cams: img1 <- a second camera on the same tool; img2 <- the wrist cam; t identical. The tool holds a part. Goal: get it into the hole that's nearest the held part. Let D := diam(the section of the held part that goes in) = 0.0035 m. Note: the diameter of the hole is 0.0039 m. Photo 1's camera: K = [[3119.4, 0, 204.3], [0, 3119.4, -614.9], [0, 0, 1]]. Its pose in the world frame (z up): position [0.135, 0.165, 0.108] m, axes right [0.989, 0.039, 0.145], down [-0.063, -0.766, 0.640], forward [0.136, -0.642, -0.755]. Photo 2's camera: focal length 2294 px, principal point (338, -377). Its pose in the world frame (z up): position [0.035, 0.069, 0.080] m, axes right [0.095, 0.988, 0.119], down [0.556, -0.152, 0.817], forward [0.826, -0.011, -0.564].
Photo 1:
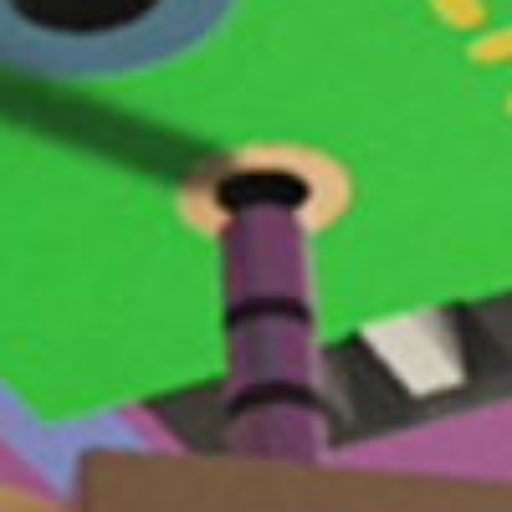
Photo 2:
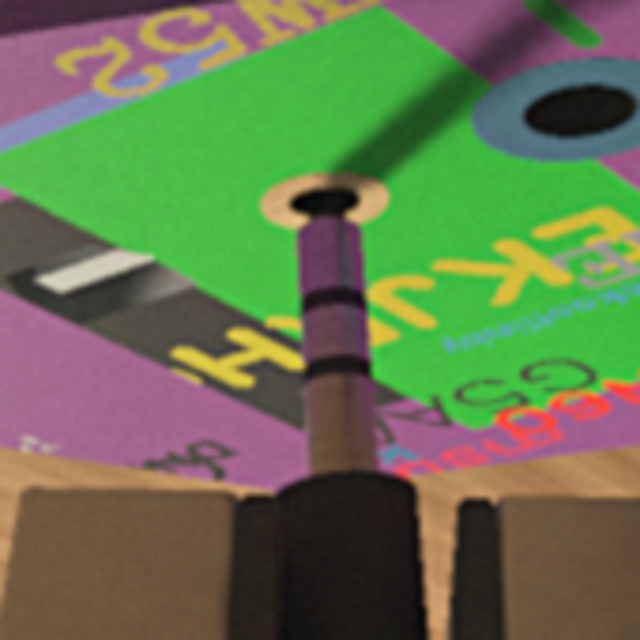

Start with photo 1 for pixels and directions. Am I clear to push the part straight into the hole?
Yes. It's lined up and straight, so push it straight in.
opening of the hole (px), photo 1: (261, 193)
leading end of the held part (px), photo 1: (260, 221)
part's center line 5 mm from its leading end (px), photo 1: (269, 338)
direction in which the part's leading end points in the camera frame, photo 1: [-0.05, -0.68, 0.73]
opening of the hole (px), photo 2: (324, 201)
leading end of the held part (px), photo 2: (328, 223)
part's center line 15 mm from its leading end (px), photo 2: (346, 516)
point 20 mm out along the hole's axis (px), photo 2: (351, 598)
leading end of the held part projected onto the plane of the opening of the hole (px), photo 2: (326, 199)
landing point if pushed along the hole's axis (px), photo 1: (258, 191)
